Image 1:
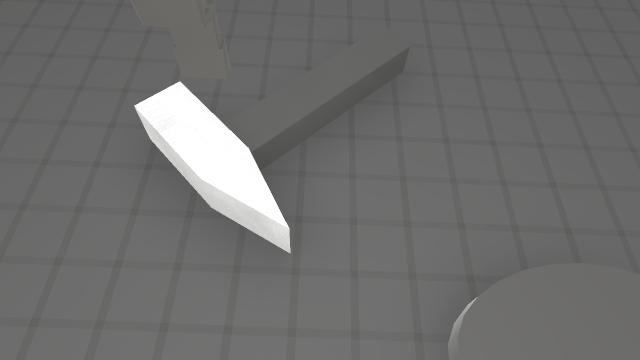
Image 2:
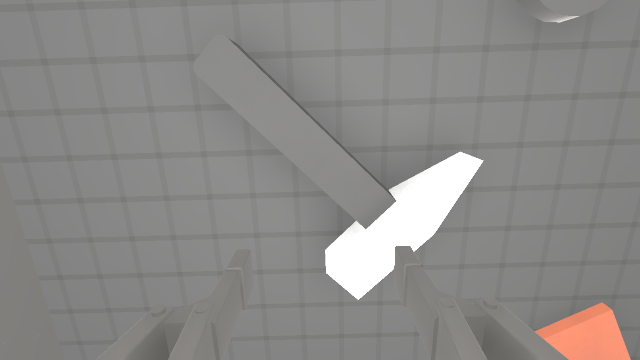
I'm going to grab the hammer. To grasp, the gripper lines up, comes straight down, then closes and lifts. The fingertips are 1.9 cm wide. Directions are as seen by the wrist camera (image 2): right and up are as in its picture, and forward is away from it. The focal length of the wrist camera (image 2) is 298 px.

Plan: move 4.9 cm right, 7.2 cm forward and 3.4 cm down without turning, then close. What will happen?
It slips out as the fingers close.

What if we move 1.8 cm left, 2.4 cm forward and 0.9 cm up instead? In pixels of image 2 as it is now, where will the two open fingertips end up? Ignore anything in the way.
(231, 240) and (353, 238)

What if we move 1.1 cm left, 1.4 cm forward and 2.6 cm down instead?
(238, 308) and (367, 305)

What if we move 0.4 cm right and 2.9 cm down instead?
(261, 327) and (402, 323)

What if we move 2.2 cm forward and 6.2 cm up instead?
(260, 148) and (383, 144)

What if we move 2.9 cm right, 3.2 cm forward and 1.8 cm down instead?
(312, 282) and (428, 279)

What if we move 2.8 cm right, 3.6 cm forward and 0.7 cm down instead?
(311, 262) and (425, 259)

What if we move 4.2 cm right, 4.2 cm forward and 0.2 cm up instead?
(334, 245) and (444, 242)
